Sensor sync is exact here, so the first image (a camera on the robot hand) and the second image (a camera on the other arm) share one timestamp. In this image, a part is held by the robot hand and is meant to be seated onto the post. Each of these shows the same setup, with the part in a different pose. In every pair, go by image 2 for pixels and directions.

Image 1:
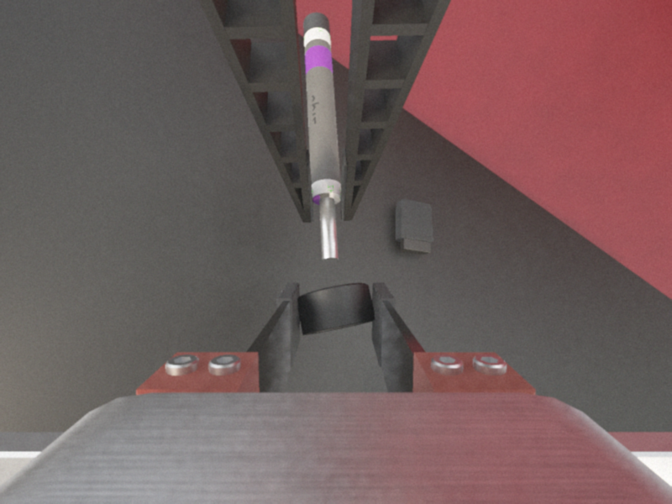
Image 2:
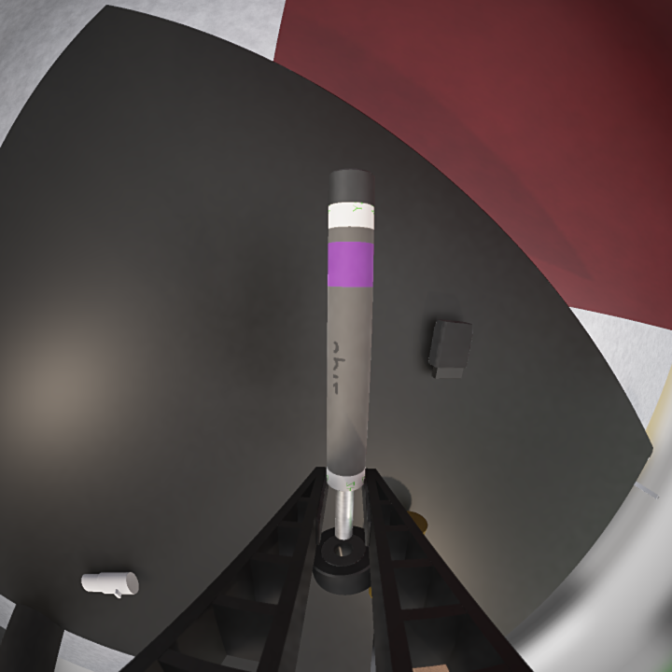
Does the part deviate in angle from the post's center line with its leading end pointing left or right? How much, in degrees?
Left, 8.0 degrees

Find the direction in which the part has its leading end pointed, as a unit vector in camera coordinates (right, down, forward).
[-0.13, -0.97, -0.21]

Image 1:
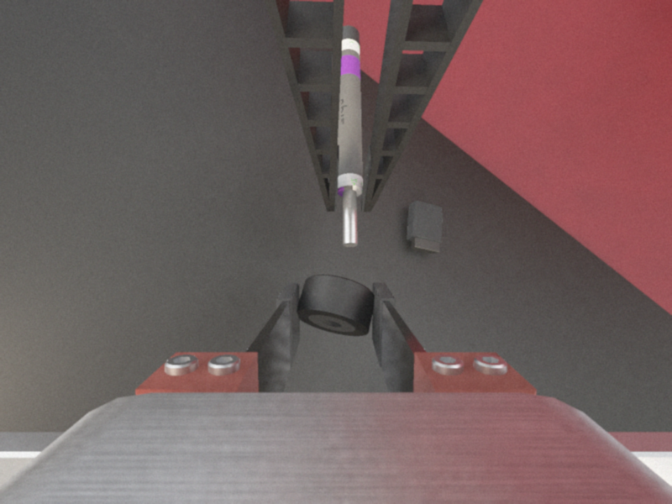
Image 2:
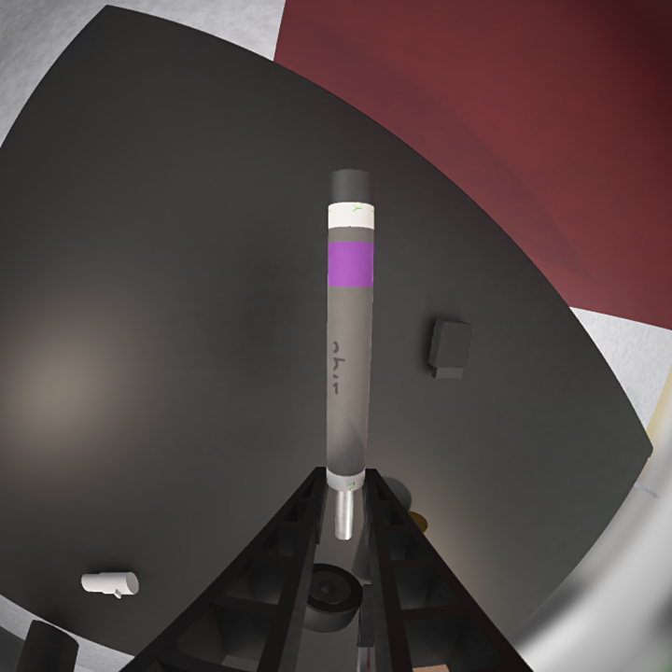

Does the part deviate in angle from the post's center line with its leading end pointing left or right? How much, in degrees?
Right, 14.3 degrees

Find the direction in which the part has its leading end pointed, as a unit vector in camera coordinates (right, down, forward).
[0.26, -0.96, -0.05]

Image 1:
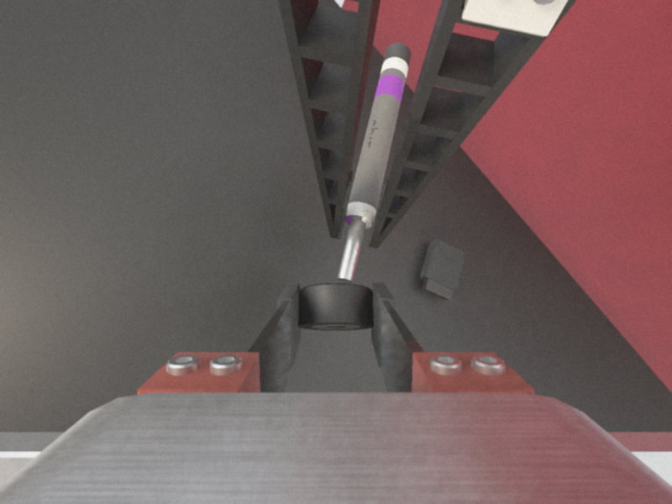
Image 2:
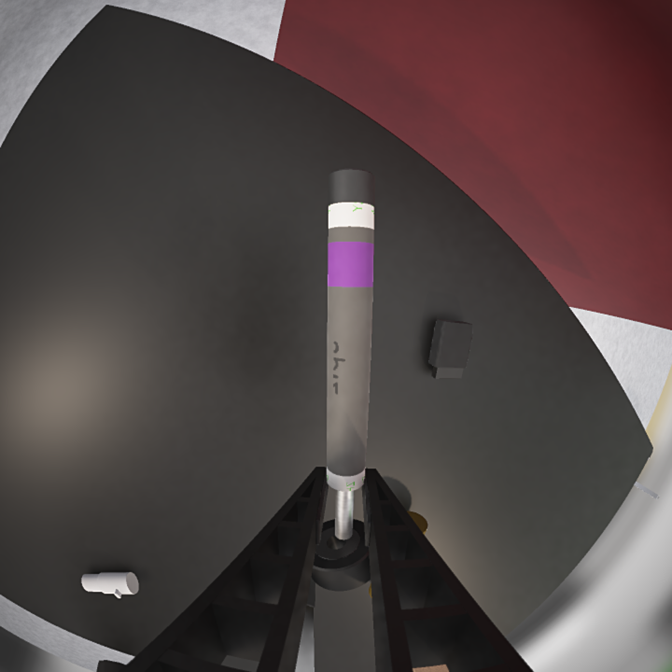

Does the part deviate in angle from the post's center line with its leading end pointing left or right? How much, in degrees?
Left, 13.4 degrees

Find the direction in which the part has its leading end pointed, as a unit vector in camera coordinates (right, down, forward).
[-0.22, -0.96, -0.18]
